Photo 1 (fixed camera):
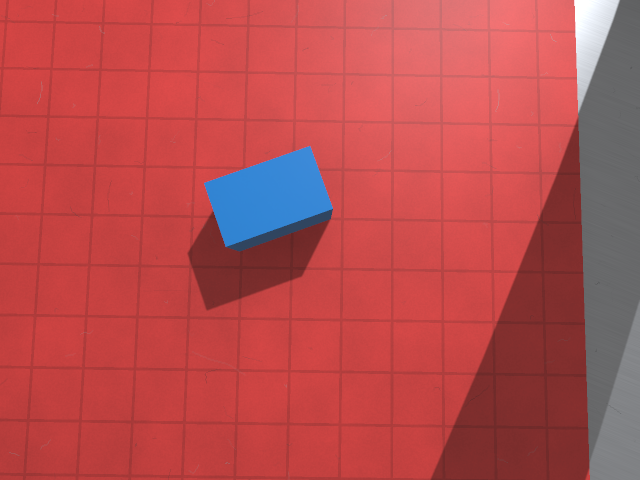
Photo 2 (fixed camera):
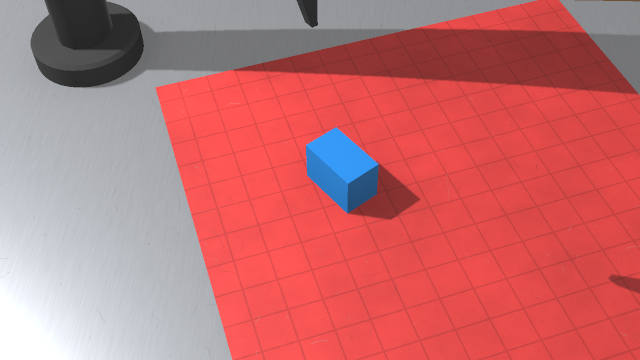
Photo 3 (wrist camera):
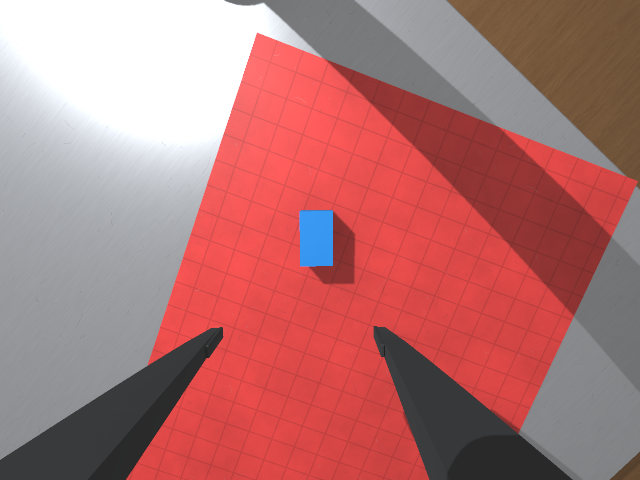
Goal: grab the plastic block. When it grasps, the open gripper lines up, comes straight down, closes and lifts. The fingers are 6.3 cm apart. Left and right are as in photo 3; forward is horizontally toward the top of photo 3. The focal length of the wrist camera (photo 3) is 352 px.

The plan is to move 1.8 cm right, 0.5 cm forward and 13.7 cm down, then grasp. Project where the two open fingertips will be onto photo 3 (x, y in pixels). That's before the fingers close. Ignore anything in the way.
[292, 261] and [370, 260]

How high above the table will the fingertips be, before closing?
4.3 cm

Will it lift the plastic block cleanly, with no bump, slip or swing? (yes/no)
no

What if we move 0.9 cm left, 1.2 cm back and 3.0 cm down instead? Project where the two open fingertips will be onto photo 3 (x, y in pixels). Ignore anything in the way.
[222, 332] and [346, 331]

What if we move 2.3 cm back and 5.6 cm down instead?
[250, 333] and [358, 332]

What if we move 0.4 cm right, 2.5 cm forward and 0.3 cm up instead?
[228, 275] and [384, 274]

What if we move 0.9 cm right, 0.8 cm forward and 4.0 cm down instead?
[261, 289] and [380, 288]

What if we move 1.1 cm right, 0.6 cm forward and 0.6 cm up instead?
[245, 324] and [402, 323]

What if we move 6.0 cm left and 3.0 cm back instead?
[86, 398] and [232, 397]

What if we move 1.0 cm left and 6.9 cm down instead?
[237, 289] and [340, 288]
